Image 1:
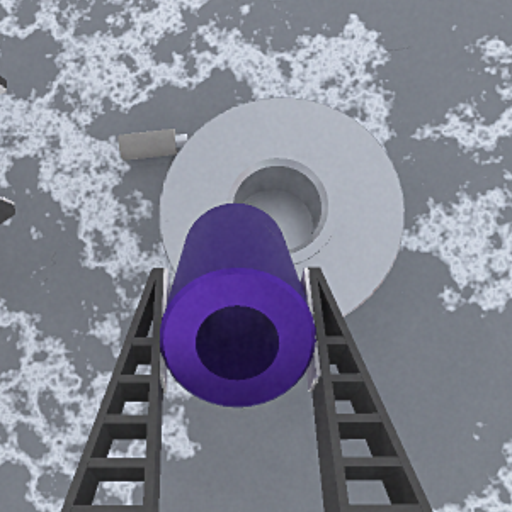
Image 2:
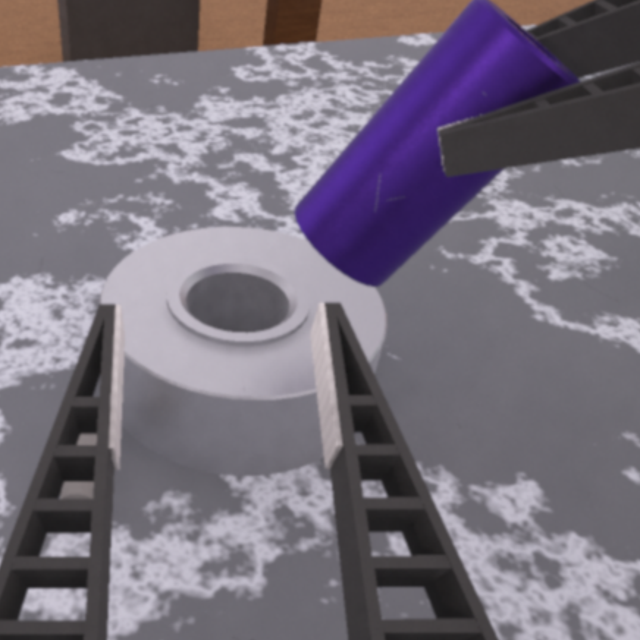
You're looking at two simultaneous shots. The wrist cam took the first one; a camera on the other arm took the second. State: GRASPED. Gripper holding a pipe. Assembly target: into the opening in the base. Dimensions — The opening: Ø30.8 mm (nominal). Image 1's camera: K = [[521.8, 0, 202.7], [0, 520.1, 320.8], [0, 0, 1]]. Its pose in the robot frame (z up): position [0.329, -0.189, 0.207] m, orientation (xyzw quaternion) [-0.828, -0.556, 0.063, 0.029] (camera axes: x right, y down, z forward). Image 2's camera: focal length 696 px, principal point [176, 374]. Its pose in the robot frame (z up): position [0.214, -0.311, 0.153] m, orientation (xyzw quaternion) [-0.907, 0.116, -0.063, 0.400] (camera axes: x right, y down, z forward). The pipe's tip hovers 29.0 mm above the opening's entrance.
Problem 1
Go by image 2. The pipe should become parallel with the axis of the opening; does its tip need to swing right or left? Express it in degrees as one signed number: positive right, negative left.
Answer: +30.8
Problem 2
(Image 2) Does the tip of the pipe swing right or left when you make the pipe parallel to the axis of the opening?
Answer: Right
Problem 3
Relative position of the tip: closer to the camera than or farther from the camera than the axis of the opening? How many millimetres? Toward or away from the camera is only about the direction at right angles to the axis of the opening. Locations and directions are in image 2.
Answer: Closer, 13 mm
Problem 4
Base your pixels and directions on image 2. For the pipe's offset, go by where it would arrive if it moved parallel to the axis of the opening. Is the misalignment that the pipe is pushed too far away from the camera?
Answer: No
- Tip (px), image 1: [234, 254]
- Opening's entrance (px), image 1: [277, 206]
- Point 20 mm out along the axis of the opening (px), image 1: [281, 184]
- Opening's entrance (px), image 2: [238, 295]
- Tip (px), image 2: [340, 243]
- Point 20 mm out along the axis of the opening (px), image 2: [244, 236]
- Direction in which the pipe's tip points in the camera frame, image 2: [-0.53, 0.59, 0.60]
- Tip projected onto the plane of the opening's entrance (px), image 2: [321, 333]
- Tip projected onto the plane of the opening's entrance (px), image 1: [235, 275]
